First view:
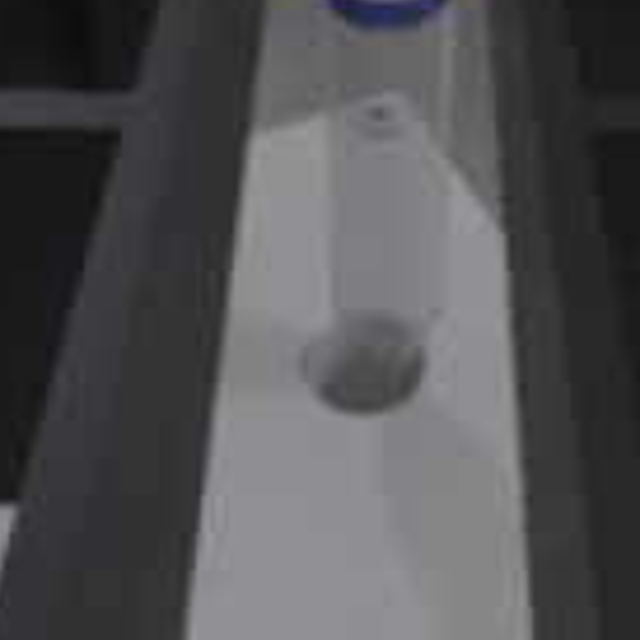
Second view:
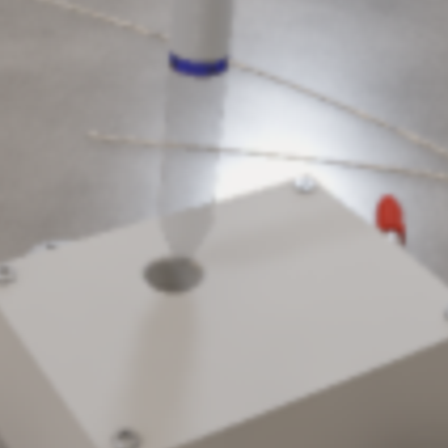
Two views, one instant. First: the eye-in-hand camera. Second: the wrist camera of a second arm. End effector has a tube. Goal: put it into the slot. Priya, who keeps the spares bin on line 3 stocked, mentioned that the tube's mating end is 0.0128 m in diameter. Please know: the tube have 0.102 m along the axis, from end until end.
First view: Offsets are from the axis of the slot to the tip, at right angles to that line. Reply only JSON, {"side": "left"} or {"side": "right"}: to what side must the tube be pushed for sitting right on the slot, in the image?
{"side": "left"}
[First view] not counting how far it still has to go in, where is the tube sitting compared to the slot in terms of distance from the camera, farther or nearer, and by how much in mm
nearer, 2 mm
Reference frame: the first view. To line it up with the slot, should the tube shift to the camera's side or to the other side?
the other side
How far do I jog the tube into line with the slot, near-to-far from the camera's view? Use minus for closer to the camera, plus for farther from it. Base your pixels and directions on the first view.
+2 mm
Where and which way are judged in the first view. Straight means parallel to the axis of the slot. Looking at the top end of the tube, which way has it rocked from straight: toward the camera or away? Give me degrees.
Toward the camera, 3°
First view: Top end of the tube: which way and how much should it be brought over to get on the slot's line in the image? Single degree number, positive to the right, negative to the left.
-2°
